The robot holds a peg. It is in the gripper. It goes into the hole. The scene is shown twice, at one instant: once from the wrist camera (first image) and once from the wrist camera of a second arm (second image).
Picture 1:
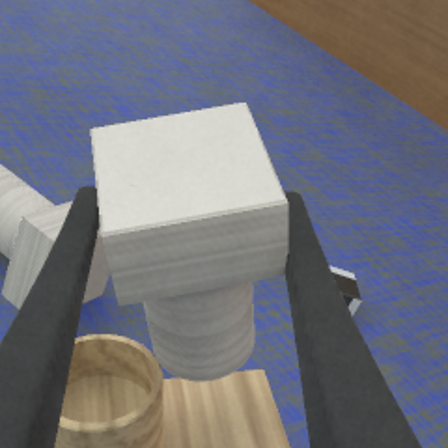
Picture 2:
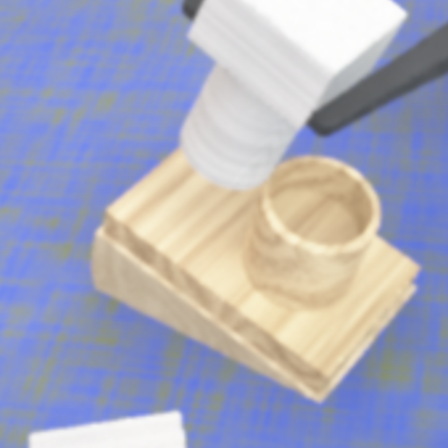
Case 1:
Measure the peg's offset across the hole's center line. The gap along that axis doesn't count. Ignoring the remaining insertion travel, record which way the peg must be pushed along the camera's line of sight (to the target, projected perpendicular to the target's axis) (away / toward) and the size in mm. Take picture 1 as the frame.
Toward, 8.2 mm
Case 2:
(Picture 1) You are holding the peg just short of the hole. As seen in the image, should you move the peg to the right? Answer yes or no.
No
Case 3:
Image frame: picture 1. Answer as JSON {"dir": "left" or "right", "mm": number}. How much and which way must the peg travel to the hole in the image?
{"dir": "left", "mm": 22.7}
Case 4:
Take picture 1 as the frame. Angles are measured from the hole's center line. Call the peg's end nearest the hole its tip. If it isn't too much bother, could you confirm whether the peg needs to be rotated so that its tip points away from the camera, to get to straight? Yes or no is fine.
No
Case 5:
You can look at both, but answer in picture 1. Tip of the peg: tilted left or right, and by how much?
Right by 7°
